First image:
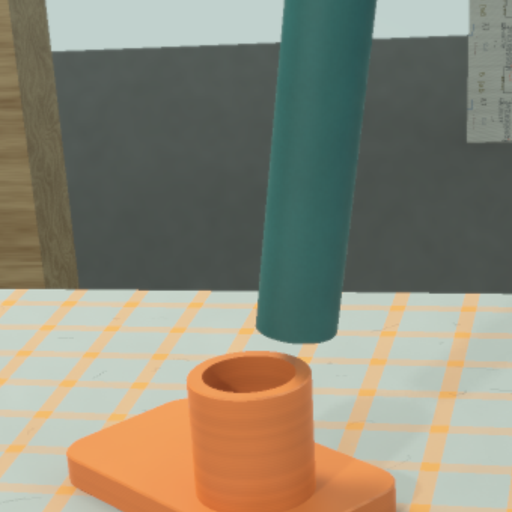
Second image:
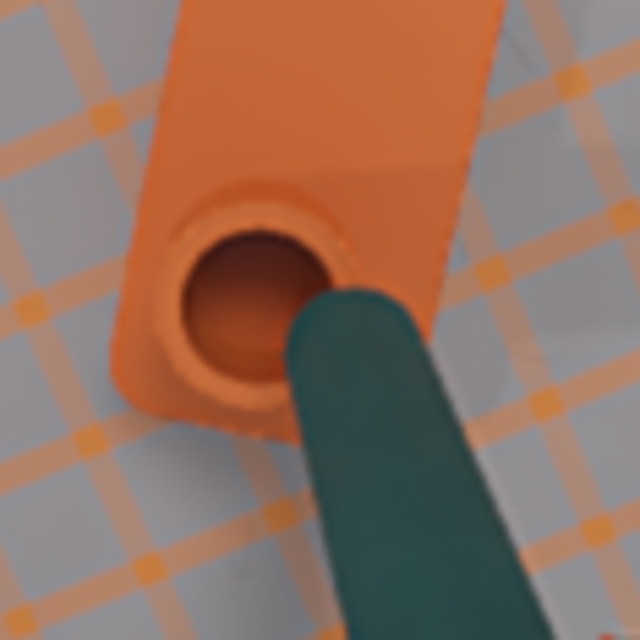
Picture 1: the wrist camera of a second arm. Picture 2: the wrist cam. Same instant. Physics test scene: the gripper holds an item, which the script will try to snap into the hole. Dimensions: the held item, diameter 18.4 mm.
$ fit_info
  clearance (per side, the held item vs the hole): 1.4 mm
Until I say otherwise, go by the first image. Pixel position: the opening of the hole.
[248, 373]
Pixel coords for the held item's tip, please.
[296, 328]
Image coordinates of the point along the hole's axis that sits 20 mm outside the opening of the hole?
[243, 288]
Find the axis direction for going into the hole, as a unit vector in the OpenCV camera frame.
[0.09, 0.87, 0.48]
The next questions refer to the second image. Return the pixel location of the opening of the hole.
[258, 307]
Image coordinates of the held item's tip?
[353, 353]
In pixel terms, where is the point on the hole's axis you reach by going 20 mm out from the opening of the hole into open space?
[258, 334]
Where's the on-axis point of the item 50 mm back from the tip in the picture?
[400, 496]
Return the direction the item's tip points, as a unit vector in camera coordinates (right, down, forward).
[-0.15, -0.25, 0.96]
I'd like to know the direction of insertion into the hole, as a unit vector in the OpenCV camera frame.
[-0.09, -0.13, 0.99]
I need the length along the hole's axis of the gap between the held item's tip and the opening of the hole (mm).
7.4 mm
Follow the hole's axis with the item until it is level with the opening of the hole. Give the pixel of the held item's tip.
[351, 343]
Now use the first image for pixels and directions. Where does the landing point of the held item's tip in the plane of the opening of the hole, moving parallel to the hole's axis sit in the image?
[297, 358]
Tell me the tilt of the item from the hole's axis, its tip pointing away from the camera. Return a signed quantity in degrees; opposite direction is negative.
1
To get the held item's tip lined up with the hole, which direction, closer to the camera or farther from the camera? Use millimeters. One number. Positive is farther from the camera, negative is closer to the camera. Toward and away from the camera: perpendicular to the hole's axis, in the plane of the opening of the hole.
-7.1
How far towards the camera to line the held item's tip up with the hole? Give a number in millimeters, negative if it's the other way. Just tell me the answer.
7.1
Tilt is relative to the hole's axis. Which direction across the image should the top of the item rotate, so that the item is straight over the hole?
Left
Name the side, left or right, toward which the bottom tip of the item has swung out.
left
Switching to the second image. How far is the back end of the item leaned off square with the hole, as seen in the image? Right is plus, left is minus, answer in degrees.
3°
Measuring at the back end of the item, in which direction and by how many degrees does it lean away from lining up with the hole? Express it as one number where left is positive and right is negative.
-3°
